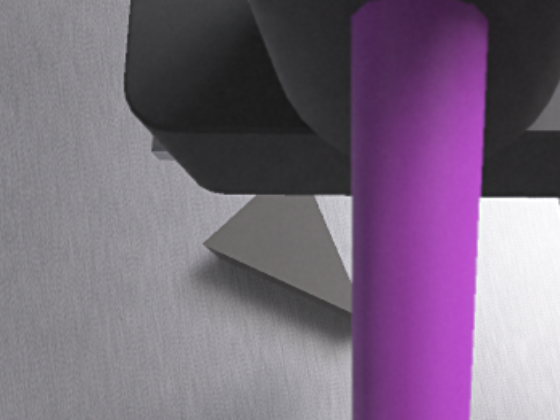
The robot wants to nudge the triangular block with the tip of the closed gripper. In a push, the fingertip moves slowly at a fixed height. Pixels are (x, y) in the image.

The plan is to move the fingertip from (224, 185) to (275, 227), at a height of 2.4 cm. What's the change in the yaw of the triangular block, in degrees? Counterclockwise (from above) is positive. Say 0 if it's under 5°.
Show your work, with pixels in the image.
In the image, it goes mostly right.
The center of mass is at (293, 247). Projected to the push's height, it's at (291, 243).
The push's line passes through the center of mass.
Pushing right, through the center of mass, slides it with almost no turn.
Answer: 0
